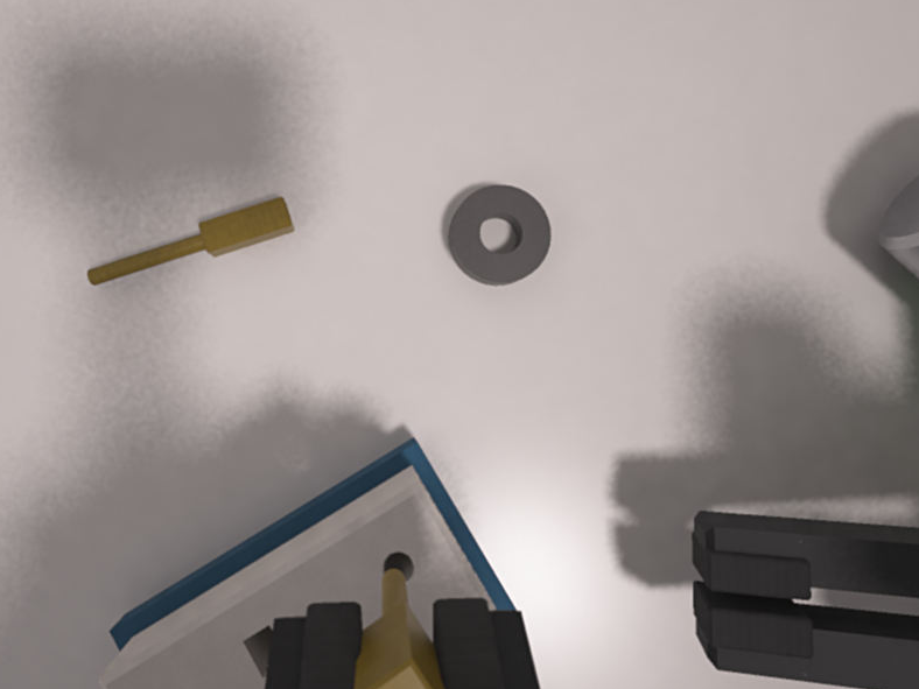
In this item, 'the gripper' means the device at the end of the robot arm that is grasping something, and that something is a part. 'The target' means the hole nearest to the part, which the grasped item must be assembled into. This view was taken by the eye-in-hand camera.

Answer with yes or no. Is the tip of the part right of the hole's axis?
no
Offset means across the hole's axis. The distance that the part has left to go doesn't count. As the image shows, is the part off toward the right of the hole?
No
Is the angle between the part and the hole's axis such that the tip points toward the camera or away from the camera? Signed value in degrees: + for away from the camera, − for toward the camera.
1
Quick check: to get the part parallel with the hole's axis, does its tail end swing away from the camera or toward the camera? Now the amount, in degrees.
1° away
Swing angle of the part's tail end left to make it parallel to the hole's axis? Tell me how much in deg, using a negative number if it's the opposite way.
-1
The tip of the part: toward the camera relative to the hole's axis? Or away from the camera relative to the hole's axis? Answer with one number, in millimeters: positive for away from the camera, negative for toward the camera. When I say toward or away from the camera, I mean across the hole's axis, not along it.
-0.9
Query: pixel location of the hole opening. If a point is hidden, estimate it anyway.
(398, 568)
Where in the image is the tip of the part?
(393, 580)
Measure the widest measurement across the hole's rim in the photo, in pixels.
32
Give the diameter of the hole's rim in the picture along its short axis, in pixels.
30
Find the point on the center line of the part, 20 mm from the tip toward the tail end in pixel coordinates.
(396, 617)
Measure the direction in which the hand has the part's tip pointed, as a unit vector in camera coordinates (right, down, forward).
[0.02, 0.15, 0.99]
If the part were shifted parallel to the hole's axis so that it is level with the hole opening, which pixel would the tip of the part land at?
(391, 564)
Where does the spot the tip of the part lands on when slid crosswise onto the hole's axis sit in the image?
(401, 584)
